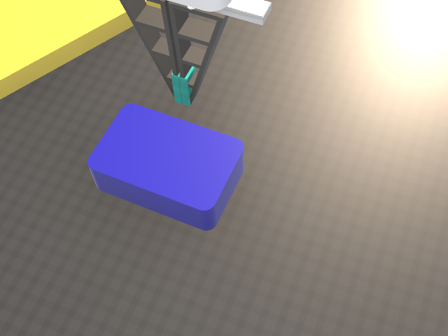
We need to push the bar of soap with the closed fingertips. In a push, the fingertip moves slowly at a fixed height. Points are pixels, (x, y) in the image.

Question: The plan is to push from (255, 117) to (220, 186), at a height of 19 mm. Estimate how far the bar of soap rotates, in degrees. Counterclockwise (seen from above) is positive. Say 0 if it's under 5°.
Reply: -33
